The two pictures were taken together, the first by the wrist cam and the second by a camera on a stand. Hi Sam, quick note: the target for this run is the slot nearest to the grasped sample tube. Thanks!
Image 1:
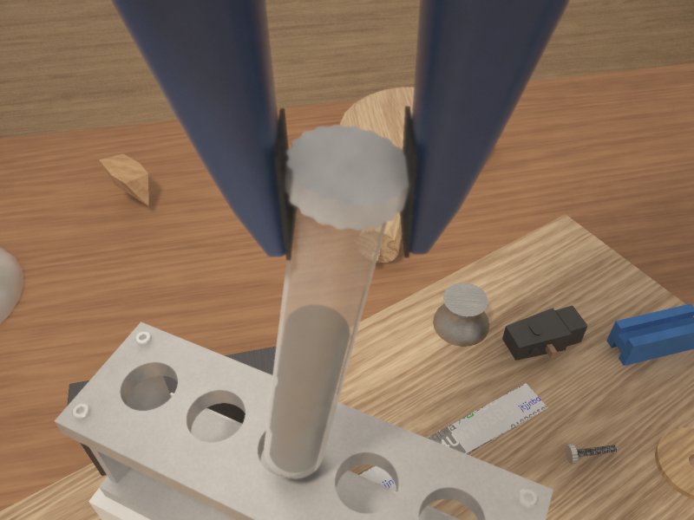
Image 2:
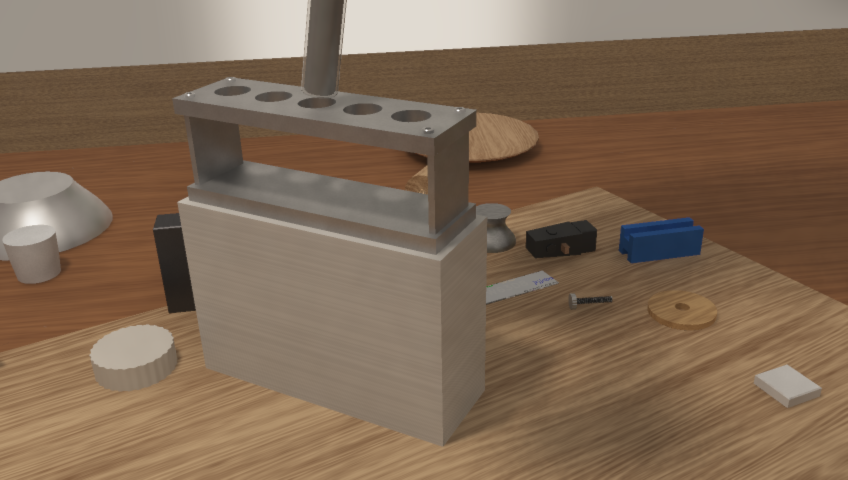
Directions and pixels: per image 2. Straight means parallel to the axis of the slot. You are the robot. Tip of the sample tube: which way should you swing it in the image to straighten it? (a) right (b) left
a
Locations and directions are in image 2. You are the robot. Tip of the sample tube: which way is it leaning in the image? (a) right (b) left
b
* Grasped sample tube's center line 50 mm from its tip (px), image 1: (315, 341)
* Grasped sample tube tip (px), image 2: (319, 93)
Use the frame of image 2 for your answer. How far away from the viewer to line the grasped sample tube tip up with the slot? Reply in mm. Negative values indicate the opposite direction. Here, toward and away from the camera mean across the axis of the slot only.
4.4
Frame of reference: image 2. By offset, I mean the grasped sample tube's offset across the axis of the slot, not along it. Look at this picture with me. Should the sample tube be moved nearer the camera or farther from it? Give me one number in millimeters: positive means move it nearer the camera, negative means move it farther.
-4.4 mm
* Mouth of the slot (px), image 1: (288, 447)
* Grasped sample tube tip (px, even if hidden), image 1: (293, 451)
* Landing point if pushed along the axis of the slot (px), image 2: (320, 105)
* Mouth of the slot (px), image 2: (316, 102)
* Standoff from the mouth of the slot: 5.4 mm
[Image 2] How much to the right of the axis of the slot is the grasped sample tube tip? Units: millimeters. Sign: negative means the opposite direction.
1.4
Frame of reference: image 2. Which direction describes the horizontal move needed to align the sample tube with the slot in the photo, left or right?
Left
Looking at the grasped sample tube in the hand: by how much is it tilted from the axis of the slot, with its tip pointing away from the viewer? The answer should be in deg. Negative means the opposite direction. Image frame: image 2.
2
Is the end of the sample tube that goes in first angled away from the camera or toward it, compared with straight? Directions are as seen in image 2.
away
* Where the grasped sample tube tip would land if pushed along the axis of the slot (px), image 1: (295, 461)
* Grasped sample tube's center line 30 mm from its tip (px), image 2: (325, 24)
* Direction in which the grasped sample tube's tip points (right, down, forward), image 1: [-0.15, 0.68, 0.72]
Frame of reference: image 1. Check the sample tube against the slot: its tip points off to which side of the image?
Left
